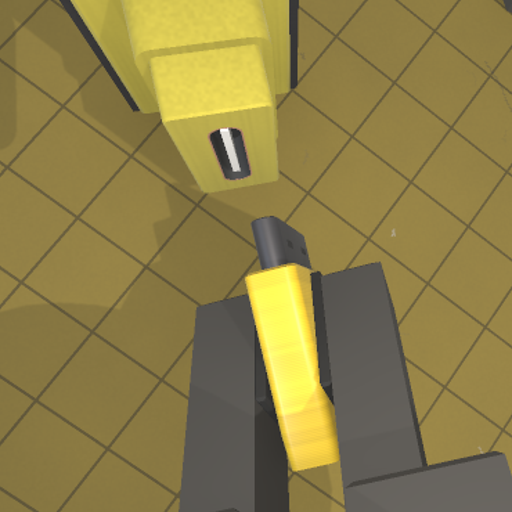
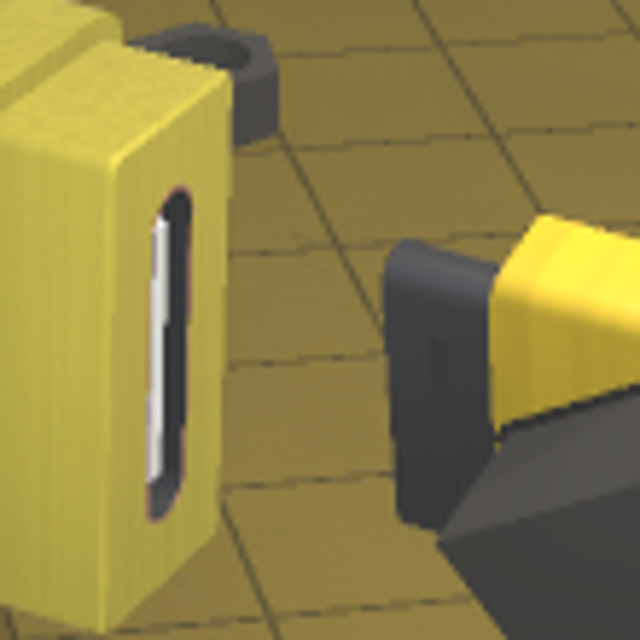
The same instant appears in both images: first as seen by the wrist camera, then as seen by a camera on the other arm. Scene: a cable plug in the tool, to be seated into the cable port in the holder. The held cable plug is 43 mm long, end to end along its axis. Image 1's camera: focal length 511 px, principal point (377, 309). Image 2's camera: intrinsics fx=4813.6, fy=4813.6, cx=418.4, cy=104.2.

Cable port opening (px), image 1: (232, 157)
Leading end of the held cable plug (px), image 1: (279, 229)
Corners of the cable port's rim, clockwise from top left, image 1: (207, 131), (239, 126), (251, 176), (226, 181)
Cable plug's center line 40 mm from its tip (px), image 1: (326, 428)
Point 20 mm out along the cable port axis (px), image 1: (255, 256)
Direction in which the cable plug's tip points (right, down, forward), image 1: [-0.23, -0.97, 0.02]
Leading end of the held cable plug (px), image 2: (402, 382)
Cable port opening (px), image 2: (168, 356)
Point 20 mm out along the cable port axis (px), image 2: (421, 427)
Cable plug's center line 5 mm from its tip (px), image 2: (466, 401)
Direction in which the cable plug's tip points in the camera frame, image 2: [-0.90, -0.24, 0.37]
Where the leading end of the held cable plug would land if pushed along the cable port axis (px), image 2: (207, 328)
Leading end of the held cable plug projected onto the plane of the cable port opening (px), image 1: (262, 152)

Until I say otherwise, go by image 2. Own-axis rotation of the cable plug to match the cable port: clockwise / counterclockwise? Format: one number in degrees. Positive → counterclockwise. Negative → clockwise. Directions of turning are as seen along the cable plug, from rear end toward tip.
-14

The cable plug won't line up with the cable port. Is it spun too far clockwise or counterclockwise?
It's spun 14° too far counterclockwise.

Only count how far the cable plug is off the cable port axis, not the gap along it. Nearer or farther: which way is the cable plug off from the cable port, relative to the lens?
Farther

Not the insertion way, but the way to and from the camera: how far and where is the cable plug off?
5.2 mm too far from the camera

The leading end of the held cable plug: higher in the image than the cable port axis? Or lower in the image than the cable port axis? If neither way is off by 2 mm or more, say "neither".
Higher

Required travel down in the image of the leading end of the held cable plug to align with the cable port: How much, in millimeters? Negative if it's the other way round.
+2.7
